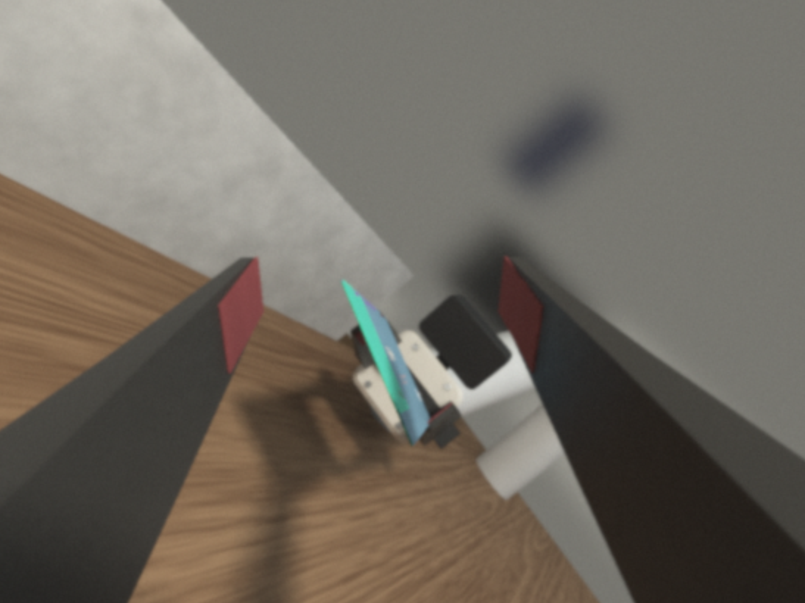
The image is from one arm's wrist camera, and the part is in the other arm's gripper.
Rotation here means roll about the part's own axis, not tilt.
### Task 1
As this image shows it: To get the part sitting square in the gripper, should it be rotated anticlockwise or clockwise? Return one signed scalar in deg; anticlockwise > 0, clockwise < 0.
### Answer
14
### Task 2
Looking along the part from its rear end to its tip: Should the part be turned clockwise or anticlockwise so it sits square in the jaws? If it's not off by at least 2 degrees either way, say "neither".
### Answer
clockwise
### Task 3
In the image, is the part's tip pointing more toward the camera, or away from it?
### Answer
toward
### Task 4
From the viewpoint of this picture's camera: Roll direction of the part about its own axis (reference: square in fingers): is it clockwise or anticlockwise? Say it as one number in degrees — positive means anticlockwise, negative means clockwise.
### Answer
-14
